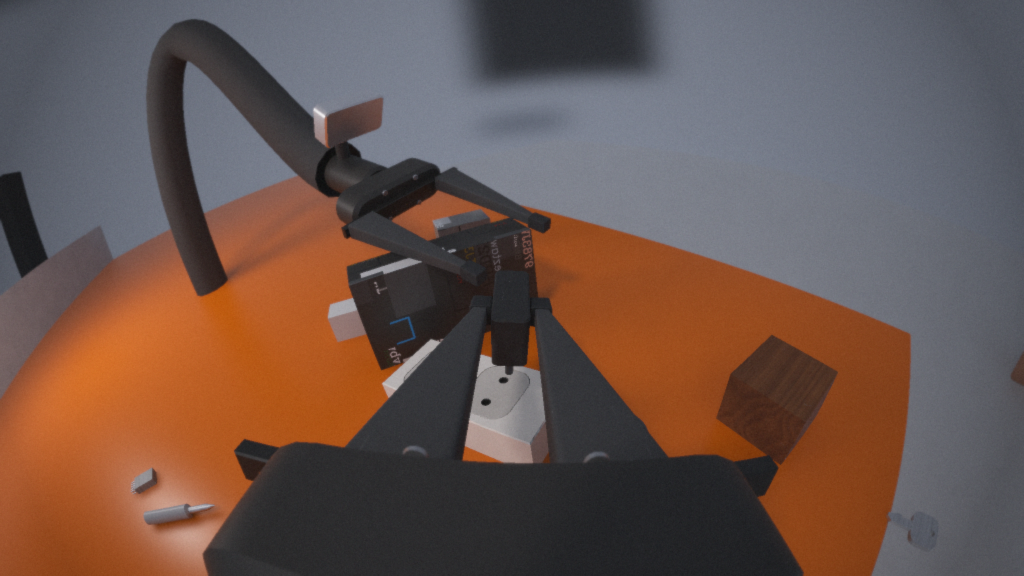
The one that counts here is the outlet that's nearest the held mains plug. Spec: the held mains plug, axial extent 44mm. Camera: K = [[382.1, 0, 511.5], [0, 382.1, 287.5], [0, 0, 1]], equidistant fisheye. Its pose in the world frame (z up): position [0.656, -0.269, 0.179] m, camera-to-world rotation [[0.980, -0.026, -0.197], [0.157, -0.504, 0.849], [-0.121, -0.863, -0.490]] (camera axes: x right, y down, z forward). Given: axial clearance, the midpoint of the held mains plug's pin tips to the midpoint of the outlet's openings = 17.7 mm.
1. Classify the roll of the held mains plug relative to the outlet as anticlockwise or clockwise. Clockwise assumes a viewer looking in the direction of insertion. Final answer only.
Anticlockwise
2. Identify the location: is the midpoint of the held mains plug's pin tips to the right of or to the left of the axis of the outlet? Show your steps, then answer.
Leading end at x=509, y=359, outlet at x=495, y=390
Gap along the axis ≈ 17.7 mm
Pushed straight in, it lands at x=513, y=383
Its miss has a component of 19.4 px to the right
Scale that way ≈ 1.77 px/mm
Offset = 19.4 / 1.77 = 11.0 mm
So: Right
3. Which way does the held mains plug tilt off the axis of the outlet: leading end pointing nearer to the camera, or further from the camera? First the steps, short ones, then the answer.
Leading end at x=509, y=359
30 mm back along its center line: x=510, y=317
If it were straight, that would be at x=501, y=314
The difference has a component of 3.6 px nearer to the camera
At about 1.11 px/mm, that's 3.6 / 1.11 = 3.2 mm
Its upper end leans asin(3.2 / 30) = 6° that way, so its leading end points further from the camera
So: Further
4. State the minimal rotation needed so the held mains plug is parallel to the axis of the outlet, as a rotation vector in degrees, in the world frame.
[-4, -9, 0]
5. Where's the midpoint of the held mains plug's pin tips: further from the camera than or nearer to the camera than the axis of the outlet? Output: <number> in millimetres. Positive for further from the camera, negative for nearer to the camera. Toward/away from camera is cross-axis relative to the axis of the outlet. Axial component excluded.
3.5
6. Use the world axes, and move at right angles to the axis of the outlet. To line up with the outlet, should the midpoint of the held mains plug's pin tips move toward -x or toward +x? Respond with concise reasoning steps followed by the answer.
Move to the right ≈ -11.0 mm, along [0.95, 0.30, 0.00]
Move further from the camera ≈ -3.5 mm, along [-0.30, 0.95, 0.00]
x: -11.0 × 0.95 + -3.5 × -0.3 = -9.4 mm
So: -x
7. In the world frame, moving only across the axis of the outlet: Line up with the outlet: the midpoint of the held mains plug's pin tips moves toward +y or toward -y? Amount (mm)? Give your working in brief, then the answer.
Move to the right ≈ -11.0 mm, along [0.95, 0.30, 0.00]
Move further from the camera ≈ -3.5 mm, along [-0.30, 0.95, 0.00]
y: -11.0 × 0.3 + -3.5 × 0.95 = -6.6 mm
So: 6.6 mm -y
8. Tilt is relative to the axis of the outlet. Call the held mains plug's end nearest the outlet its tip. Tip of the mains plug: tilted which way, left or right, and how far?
8° to the left
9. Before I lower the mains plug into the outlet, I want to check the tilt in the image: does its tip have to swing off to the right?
Yes
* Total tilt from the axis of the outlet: 10 degrees
